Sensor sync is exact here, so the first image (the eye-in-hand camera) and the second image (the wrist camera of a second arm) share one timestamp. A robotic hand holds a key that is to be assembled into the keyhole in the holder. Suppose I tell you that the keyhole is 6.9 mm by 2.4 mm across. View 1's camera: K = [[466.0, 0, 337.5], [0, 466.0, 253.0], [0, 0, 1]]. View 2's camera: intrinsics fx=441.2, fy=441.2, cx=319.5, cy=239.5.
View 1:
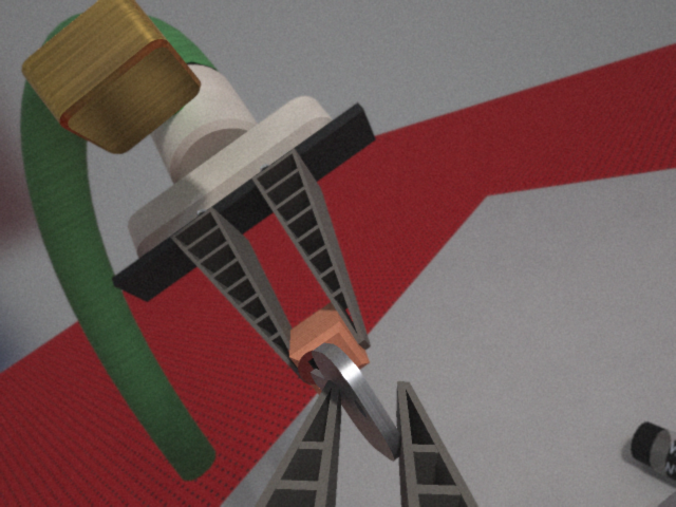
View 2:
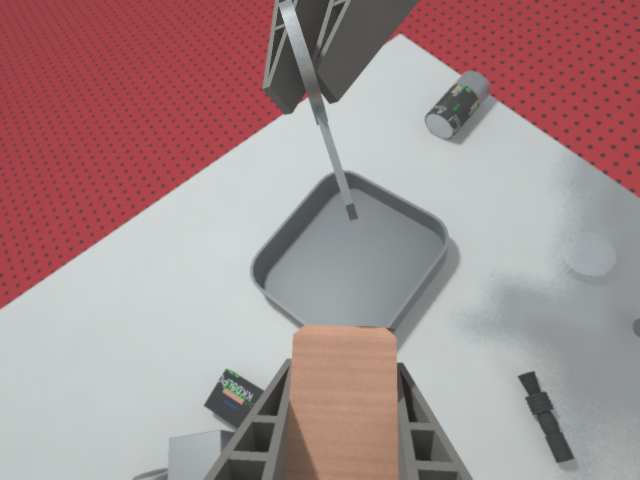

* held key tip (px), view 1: (316, 379)
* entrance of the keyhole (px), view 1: (316, 367)
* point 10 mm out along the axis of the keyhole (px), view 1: (317, 380)
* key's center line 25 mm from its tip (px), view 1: (338, 390)
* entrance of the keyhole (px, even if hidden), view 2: (366, 329)
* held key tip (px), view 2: (354, 219)
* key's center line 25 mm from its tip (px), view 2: (321, 117)
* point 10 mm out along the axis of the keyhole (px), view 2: (366, 284)
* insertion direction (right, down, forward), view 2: [-0.04, 0.96, -0.29]
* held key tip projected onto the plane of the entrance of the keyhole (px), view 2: (352, 326)
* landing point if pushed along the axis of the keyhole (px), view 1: (314, 348)
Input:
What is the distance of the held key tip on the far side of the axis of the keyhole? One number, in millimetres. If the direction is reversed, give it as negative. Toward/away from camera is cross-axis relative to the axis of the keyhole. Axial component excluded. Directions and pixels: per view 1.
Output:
-7
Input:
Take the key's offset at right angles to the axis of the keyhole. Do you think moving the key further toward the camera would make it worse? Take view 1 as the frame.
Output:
Yes
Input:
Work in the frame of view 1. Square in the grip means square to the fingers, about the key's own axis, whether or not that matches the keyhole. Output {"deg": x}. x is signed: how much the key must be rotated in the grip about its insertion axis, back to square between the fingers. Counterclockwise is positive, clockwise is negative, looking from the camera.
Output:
{"deg": -34.2}
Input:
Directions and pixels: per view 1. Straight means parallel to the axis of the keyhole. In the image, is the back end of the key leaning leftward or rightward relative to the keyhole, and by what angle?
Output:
Rightward, 11.2°
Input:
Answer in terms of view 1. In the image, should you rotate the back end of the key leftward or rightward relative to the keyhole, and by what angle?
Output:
Leftward, 11.2°
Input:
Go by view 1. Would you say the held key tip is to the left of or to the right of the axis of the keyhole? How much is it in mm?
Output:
0 mm
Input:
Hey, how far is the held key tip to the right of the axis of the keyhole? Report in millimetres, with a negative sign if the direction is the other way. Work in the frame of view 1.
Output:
0
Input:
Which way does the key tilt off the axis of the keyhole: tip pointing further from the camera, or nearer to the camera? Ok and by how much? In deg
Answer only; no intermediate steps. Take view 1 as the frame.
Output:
17.7° further
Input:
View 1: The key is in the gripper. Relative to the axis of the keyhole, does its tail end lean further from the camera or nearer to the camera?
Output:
nearer
